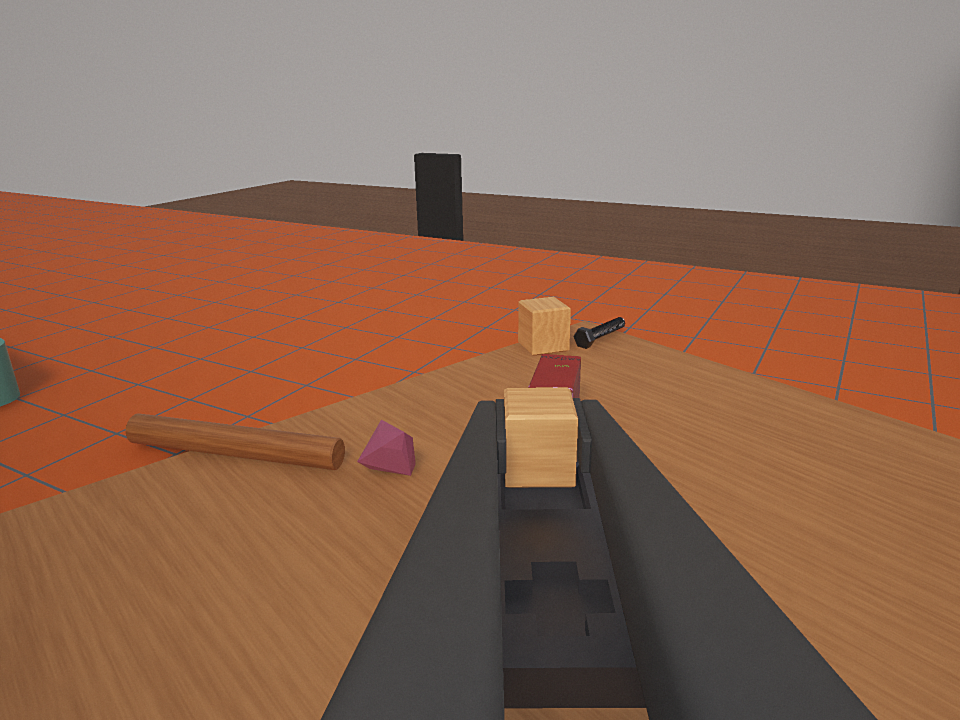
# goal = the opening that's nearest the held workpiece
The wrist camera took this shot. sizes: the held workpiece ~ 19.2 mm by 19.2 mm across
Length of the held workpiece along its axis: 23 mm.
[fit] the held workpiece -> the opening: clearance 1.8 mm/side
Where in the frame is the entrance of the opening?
[542, 484]
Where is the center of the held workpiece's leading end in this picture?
[537, 471]
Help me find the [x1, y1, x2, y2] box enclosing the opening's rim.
[503, 464, 586, 507]
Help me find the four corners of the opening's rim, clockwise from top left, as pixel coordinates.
[503, 465], [576, 464], [586, 506], [505, 507]
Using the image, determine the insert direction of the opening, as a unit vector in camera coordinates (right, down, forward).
[0.02, 0.93, 0.38]
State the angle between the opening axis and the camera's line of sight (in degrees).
57.6
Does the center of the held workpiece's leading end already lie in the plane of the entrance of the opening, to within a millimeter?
No
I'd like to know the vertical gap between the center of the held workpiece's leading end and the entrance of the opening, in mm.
6.3
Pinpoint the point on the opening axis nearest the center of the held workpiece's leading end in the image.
[543, 466]
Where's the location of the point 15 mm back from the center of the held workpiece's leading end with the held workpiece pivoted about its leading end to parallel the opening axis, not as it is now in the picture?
[538, 425]
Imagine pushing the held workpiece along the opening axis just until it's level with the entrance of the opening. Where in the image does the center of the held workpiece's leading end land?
[537, 489]
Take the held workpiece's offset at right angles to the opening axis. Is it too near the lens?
Yes
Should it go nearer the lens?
No
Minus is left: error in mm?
-1.5 mm
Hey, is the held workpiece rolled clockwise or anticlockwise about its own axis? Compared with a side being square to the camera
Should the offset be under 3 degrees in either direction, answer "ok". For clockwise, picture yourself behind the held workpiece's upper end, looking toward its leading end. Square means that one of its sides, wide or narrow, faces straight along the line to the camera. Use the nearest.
Anticlockwise
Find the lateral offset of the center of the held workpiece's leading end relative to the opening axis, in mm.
3.3
